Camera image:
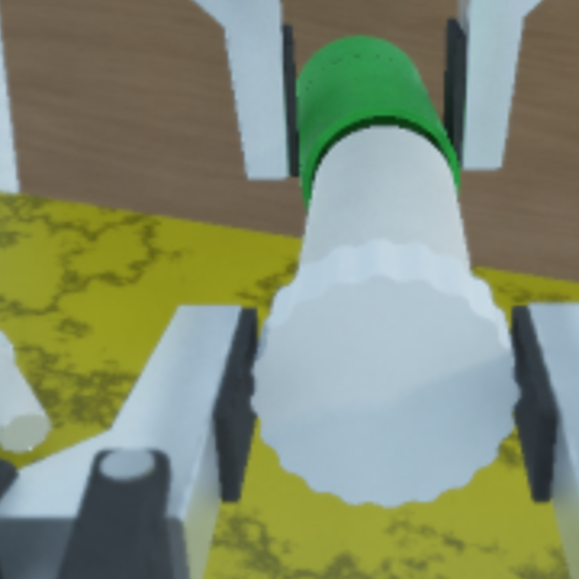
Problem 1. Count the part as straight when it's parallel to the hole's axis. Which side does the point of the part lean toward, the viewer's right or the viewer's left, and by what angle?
The viewer's right, 5°
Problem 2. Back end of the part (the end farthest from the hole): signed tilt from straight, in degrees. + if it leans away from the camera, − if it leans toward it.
-5°
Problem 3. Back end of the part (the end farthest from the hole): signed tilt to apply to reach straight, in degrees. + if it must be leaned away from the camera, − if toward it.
5°
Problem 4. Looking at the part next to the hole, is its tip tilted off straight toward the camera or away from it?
Its tip is tilted off away from the camera.
